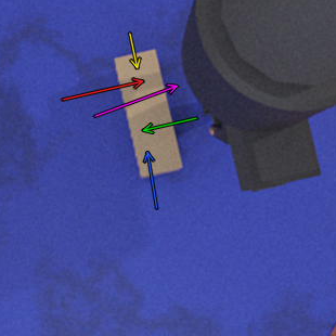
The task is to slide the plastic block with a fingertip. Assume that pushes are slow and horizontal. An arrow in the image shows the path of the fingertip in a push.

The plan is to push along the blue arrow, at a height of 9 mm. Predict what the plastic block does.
It slides along with almost no turn.
